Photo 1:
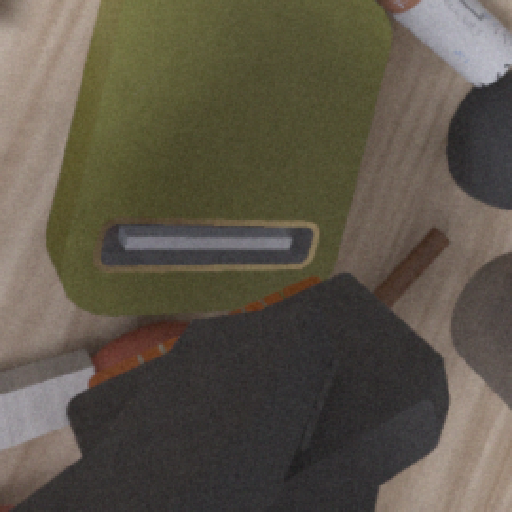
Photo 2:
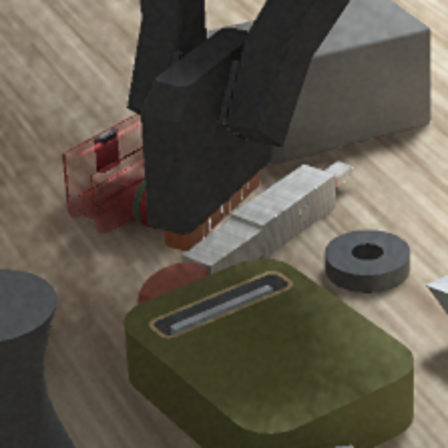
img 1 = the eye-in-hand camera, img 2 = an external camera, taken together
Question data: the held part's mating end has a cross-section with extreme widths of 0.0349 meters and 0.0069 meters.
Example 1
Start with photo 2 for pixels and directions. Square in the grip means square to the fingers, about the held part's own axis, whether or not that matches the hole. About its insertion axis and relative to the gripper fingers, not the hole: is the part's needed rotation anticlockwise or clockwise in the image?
anticlockwise

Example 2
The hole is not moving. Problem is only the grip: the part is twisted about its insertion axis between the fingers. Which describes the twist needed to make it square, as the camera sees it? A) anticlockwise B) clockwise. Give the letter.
A

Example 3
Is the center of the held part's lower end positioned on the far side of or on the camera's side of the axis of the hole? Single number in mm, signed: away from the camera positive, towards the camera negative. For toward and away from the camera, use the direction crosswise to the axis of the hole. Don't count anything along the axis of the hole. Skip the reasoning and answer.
8.7

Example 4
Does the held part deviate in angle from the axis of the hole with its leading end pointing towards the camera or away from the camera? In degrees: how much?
0 degrees

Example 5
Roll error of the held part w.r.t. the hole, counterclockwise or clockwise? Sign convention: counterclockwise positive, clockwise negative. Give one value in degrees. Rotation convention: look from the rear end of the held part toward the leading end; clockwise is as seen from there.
26

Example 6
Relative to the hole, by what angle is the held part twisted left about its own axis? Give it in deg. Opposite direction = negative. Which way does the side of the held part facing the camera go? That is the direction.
-26

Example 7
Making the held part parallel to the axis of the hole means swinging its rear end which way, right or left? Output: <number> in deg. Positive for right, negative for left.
0

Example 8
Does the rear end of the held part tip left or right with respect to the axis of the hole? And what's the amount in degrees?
0 degrees

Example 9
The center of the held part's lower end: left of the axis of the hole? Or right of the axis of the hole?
Left
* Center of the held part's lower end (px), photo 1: (216, 338)
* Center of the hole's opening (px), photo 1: (215, 245)
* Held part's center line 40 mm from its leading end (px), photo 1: (319, 485)
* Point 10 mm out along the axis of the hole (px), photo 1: (234, 267)
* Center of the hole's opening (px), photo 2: (222, 303)
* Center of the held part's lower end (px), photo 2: (213, 214)
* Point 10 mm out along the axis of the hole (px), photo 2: (220, 267)
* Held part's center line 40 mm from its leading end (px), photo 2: (206, 60)
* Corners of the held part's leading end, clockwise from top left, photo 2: (161, 246), (237, 177), (262, 184), (188, 253)
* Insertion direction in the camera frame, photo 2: [0.03, 0.88, 0.47]
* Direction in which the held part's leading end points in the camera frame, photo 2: [0.02, 0.88, 0.48]
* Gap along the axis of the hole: 19.5 mm
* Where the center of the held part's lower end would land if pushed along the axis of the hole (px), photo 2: (217, 284)
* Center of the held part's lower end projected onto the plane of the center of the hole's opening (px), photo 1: (181, 287)
